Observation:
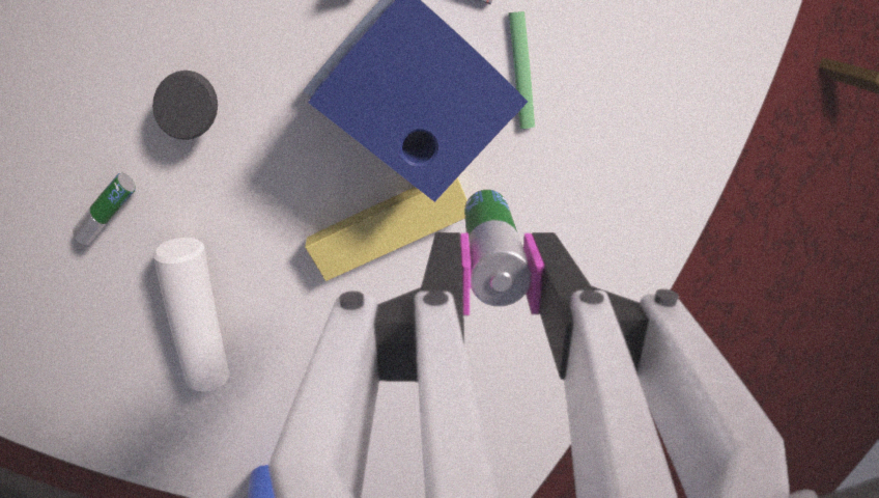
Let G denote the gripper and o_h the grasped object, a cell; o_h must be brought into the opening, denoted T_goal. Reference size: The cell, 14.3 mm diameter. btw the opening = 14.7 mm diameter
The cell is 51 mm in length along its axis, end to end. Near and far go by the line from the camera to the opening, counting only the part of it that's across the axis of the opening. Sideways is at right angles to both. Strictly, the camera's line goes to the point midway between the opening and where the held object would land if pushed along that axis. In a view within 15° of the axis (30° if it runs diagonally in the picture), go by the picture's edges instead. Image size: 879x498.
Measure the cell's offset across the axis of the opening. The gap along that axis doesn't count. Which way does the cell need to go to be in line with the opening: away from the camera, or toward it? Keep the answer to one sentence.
It needs to go toward the camera.
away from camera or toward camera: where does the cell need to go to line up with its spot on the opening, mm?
toward camera, 9.8 mm
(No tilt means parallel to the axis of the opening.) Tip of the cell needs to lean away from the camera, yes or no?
No
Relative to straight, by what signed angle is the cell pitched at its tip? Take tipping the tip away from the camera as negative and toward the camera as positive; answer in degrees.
-8°
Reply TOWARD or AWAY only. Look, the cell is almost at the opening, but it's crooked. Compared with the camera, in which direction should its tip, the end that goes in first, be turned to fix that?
TOWARD
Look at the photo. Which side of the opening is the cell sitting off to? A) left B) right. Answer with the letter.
B
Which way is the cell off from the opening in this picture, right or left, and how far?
Right, 10.4 mm
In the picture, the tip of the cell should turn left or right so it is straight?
left
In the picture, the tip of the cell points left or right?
right
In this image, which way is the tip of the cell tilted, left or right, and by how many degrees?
Right, 7 degrees
